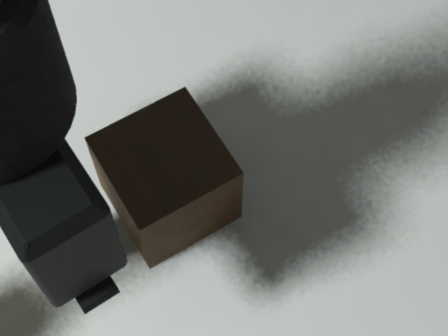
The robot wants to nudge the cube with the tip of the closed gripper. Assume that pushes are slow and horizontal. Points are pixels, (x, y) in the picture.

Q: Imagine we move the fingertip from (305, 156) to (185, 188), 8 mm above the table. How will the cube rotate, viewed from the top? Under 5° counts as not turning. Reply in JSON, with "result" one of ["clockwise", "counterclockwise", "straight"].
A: {"result": "straight"}
